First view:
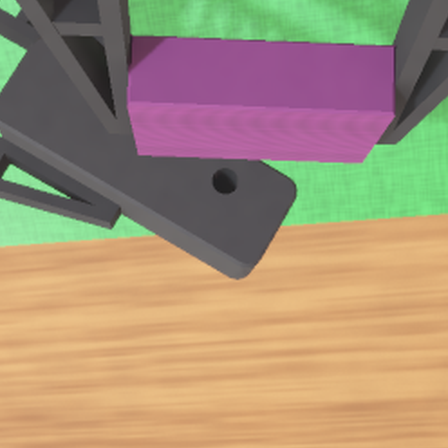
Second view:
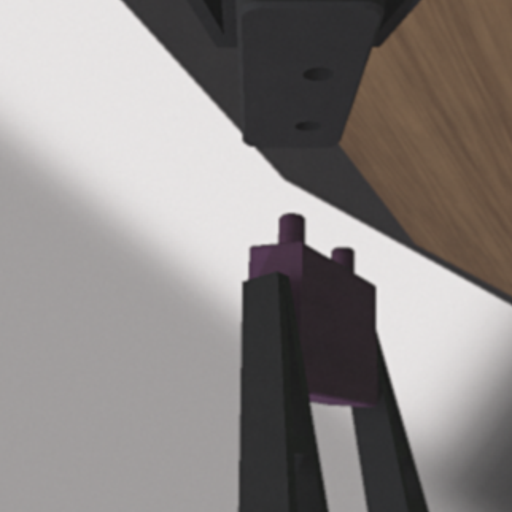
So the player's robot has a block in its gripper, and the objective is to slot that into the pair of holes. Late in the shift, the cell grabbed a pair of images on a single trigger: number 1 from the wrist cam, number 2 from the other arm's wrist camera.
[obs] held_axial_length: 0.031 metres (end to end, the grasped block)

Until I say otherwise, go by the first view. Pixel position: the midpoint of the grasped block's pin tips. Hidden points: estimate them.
(248, 142)
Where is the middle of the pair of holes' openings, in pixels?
(172, 149)
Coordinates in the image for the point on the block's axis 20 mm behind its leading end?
(257, 102)
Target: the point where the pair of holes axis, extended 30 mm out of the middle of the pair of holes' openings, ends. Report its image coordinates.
(179, 93)
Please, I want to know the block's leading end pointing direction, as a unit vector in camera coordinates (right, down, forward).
[-0.02, 0.09, 1.00]
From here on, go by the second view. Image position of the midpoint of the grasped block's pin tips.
(319, 233)
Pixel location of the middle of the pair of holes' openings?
(313, 102)
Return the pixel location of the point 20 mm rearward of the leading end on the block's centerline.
(317, 338)
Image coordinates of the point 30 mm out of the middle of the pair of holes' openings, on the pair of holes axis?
(316, 267)
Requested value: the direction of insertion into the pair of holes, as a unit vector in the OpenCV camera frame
[0.00, -0.97, 0.23]
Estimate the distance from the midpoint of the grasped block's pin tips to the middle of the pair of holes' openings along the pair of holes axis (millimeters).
21.2
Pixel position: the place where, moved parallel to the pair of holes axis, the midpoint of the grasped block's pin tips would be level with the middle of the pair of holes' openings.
(317, 128)
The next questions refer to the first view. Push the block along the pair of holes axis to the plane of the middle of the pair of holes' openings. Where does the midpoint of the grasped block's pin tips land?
(234, 175)
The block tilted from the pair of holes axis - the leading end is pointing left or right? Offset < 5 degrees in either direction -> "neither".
neither
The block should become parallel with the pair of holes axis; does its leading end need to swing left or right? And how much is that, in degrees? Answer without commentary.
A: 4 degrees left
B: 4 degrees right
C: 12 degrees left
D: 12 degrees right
A
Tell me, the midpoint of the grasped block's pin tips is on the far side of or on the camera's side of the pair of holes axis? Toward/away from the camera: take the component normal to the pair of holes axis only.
camera's side
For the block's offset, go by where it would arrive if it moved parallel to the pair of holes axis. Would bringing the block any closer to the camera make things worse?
Yes
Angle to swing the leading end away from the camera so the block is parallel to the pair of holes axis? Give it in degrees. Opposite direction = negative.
-2
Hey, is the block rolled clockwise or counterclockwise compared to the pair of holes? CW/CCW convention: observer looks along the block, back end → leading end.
counterclockwise
